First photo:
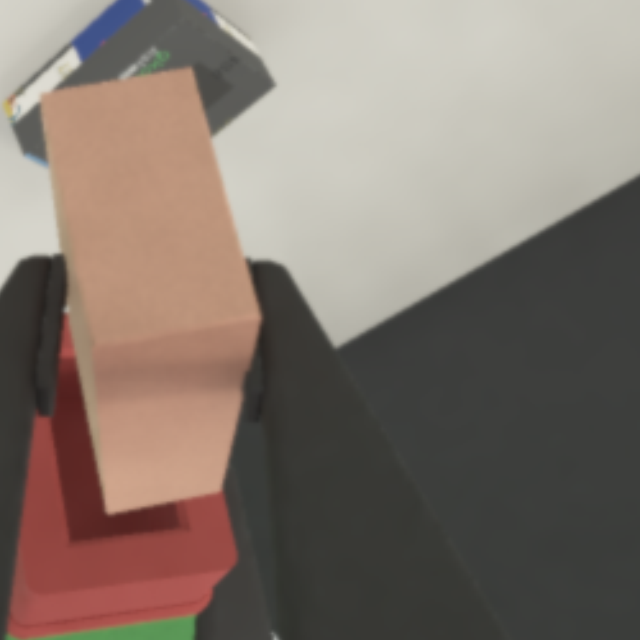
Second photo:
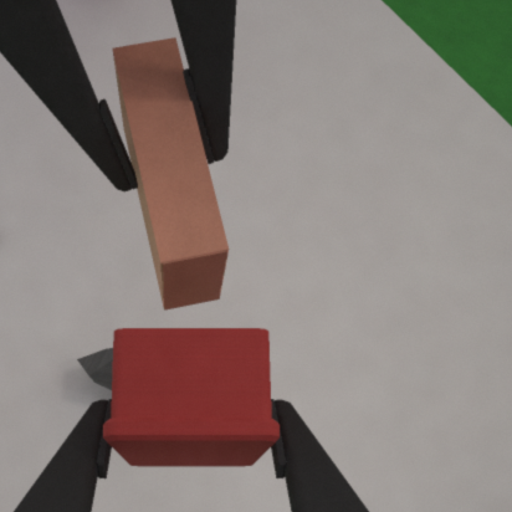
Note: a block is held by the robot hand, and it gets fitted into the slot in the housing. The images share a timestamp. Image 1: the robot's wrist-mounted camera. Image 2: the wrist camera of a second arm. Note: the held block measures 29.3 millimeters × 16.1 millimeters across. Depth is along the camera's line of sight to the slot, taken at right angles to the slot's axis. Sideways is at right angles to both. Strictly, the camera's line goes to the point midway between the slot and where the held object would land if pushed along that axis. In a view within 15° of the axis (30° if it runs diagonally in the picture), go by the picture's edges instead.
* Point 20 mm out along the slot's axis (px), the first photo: (135, 387)
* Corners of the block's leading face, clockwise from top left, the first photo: (69, 326), (174, 306), (220, 492), (107, 515)
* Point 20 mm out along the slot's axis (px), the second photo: (191, 287)
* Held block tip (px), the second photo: (193, 283)
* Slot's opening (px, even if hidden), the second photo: (191, 360)
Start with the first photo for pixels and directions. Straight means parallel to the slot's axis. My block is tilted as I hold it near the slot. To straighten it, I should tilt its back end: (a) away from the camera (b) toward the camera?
a
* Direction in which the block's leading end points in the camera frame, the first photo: [0.01, 0.43, 0.90]
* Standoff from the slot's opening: 20 mm
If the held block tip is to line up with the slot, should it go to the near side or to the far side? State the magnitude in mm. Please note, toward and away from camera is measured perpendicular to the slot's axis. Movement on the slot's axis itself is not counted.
2 mm to the far side
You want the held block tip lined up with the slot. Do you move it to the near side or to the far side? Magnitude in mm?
2 mm to the far side
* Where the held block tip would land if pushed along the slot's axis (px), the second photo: (193, 357)
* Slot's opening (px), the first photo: (109, 439)
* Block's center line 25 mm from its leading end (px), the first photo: (143, 337)
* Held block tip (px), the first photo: (142, 406)
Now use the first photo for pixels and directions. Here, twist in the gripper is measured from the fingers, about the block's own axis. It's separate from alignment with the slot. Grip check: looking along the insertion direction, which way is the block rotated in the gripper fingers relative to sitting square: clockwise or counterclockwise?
Counterclockwise
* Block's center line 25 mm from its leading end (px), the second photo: (173, 196)
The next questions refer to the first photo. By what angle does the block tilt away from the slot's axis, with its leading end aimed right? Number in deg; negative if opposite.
9
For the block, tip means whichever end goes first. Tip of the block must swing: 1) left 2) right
1
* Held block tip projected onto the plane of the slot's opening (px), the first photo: (116, 455)
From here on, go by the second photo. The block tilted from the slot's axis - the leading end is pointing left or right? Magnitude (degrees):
12 degrees right
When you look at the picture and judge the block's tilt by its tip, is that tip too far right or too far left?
The tip is too far right.
